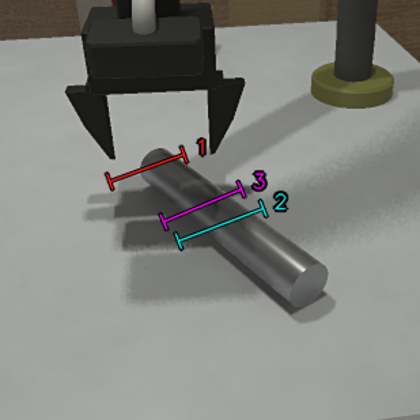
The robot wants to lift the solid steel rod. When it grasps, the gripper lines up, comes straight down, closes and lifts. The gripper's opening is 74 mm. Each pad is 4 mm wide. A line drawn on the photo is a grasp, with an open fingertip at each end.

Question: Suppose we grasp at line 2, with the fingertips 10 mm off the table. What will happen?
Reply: It's held firmly, and lifts cleanly.
